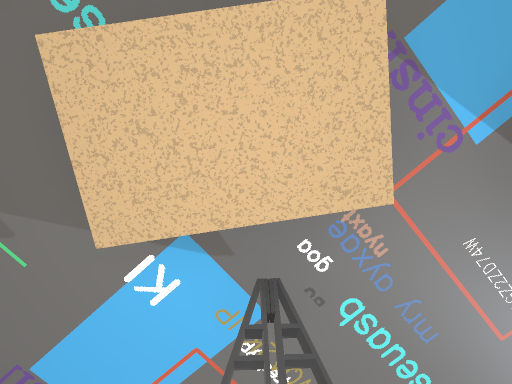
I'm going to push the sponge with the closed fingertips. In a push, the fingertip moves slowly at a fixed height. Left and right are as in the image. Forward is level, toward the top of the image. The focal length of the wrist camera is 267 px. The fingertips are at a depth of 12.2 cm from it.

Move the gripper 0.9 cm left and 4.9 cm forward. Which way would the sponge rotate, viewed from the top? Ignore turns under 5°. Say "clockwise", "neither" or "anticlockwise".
neither

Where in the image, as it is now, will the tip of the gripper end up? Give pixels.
(246, 176)

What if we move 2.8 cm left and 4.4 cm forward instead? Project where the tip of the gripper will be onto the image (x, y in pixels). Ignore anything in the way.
(201, 190)
